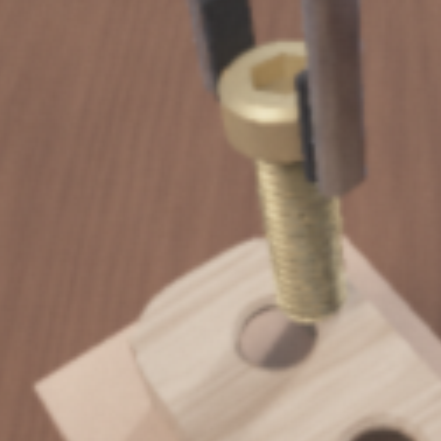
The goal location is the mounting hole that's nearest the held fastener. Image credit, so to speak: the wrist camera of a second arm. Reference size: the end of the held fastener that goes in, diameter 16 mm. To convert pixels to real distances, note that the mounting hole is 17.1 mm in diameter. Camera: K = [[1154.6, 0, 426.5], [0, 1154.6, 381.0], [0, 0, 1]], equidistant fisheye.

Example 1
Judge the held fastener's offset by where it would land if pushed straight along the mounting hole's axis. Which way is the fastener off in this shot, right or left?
It's off to the right.
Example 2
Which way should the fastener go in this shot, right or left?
It should go left.
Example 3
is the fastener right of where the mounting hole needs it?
yes
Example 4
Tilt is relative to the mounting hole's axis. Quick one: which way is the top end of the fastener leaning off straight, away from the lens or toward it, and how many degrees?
Away from the lens, 9°
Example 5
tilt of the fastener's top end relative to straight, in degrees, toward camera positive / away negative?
-9°
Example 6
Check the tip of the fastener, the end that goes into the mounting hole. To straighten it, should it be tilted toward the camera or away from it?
Away from it
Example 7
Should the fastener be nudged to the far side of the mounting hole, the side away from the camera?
No
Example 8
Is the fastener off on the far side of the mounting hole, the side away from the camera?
Yes
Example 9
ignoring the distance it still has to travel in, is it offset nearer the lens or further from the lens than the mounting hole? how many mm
further from the lens, 6.5 mm
